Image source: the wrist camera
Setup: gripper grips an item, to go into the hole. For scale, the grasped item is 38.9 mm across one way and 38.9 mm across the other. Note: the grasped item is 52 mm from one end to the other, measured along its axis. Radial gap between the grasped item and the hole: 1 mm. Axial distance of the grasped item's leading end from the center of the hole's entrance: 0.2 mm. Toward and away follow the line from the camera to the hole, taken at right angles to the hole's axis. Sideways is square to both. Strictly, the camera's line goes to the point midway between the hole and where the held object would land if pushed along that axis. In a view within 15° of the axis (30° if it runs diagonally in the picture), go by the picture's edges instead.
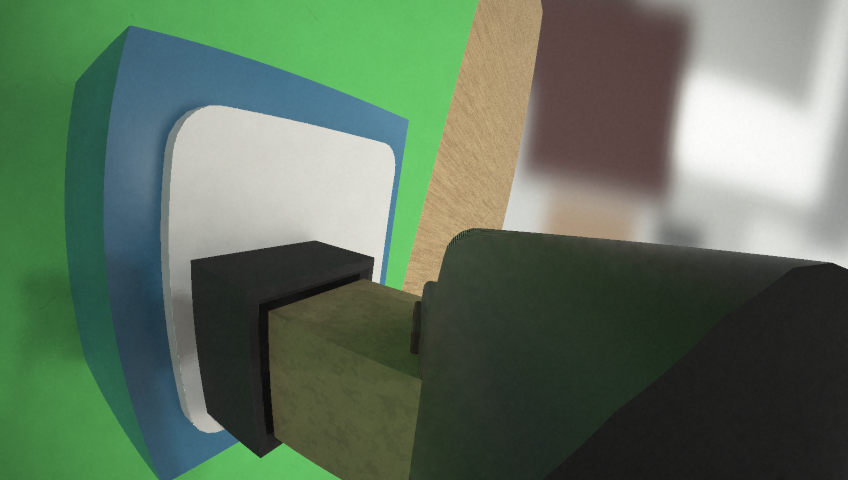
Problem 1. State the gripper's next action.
It's lined up and straight, so guide it straight in.

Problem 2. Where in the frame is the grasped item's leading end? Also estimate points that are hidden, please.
(319, 354)

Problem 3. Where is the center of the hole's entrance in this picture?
(319, 354)

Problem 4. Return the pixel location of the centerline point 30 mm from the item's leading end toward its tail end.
(411, 396)

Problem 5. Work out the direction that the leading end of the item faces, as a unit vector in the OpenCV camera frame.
[-0.90, -0.21, 0.39]

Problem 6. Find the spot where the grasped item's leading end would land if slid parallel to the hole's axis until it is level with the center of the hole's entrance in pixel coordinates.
(318, 354)

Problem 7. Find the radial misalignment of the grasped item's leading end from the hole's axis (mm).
0 mm
